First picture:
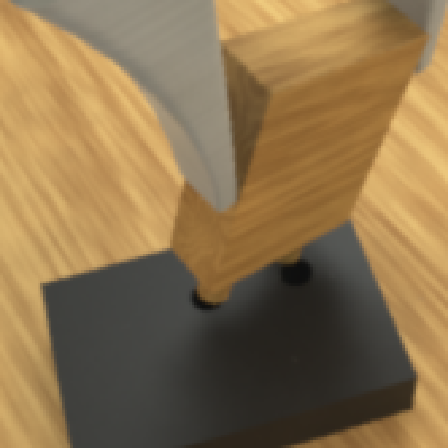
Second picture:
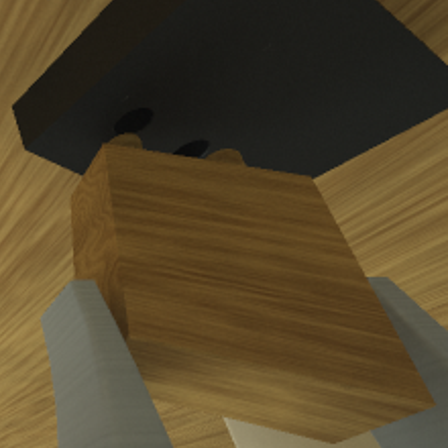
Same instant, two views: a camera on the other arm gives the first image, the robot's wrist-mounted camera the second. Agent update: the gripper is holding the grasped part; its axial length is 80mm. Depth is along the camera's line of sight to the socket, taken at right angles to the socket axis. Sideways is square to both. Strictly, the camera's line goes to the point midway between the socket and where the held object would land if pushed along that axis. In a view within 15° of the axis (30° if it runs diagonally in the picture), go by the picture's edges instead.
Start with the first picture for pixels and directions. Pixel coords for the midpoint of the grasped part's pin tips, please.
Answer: (249, 271)
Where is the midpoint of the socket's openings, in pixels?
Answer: (251, 284)
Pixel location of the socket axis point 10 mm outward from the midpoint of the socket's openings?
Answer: (248, 263)
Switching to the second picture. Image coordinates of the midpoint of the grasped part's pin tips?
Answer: (170, 153)
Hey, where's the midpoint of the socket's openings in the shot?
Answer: (162, 138)
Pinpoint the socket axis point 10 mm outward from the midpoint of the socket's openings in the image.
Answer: (174, 162)
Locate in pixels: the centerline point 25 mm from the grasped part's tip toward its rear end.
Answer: (185, 209)
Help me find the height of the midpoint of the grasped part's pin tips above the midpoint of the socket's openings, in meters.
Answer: 0.006
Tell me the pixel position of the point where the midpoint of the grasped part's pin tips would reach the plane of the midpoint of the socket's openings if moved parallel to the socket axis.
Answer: (162, 139)
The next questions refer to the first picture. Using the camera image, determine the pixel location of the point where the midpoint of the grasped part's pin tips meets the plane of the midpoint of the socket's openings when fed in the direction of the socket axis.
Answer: (251, 283)
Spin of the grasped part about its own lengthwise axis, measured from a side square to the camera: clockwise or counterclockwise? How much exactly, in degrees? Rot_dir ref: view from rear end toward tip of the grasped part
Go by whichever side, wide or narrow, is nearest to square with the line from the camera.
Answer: 36 deg clockwise
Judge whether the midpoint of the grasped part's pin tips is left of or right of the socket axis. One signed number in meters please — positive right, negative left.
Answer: 0.000
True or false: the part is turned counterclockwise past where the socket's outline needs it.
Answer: True
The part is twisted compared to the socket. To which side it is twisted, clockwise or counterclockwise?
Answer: Counterclockwise
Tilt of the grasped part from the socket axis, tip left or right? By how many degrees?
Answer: 17 deg left
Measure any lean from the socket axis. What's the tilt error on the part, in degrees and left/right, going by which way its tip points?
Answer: 17° left
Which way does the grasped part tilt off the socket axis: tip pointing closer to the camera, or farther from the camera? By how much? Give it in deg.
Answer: 2 deg closer
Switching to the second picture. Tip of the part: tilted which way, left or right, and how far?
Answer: 5° to the right
